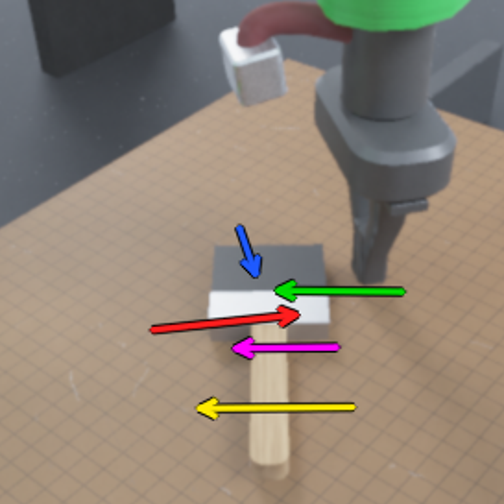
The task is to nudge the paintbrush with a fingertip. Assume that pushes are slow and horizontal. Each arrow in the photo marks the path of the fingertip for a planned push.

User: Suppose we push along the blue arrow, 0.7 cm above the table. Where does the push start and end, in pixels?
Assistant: From (239, 228) to (255, 273)

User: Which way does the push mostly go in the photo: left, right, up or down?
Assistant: down

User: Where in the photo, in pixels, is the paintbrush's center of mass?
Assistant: (268, 322)

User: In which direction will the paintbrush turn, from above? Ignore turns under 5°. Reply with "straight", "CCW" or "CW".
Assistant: straight
